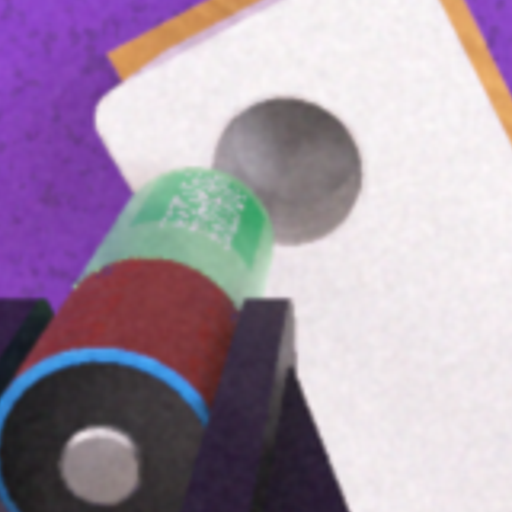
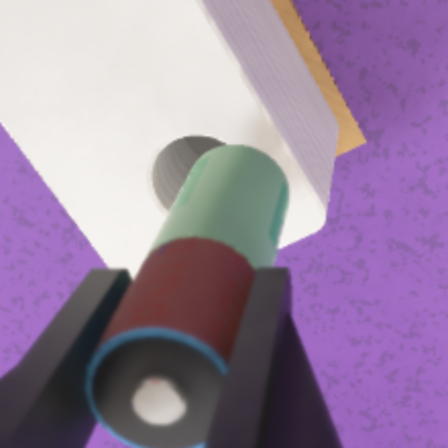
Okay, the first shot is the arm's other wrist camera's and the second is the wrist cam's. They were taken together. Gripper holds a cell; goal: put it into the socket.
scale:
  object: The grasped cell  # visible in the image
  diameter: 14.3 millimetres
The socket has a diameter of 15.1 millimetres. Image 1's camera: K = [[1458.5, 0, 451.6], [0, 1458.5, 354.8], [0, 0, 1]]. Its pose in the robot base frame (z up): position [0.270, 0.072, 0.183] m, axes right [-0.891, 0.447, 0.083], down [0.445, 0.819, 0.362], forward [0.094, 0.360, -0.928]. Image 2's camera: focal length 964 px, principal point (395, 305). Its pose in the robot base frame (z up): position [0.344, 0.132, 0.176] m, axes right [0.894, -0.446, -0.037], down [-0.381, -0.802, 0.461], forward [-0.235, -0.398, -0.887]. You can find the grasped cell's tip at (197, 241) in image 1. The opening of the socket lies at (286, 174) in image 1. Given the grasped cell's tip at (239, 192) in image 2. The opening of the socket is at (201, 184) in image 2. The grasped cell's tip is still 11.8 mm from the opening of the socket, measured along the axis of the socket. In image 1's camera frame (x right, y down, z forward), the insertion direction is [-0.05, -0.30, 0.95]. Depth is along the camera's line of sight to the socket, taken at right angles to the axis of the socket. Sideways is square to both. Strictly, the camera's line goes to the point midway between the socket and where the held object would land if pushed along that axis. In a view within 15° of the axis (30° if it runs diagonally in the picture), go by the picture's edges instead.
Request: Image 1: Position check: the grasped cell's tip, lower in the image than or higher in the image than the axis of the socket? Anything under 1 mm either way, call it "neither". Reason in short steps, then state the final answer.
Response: Tip at (197, 241), socket at (286, 174)
Gap along the axis ≈ 11.8 mm
Pushed straight in, it lands at (211, 214)
Its miss has a component of 39.7 px toward the bottom of the picture
Scale that way ≈ 9.83 px/mm
Offset = 39.7 / 9.83 = 4.0 mm
Final answer: lower
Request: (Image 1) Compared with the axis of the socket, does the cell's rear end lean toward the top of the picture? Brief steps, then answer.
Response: Tip at (197, 241)
50 mm back along its center line: (104, 460)
If it were straight, that would be at (101, 428)
The difference has a component of 32.5 px toward the bottom of the picture
At about 15.46 px/mm, that's 32.5 / 15.46 = 2.1 mm
Its rear end leans asin(2.1 / 50) = 2° that way, so its tip points toward the top of the picture
Final answer: no
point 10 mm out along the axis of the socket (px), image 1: (280, 193)
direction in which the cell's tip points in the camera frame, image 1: [-0.05, -0.34, 0.94]
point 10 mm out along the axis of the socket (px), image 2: (188, 212)
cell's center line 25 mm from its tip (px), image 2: (207, 274)
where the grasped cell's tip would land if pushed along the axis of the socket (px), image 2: (250, 159)
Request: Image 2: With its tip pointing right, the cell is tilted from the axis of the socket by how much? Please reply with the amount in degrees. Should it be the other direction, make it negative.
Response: 1
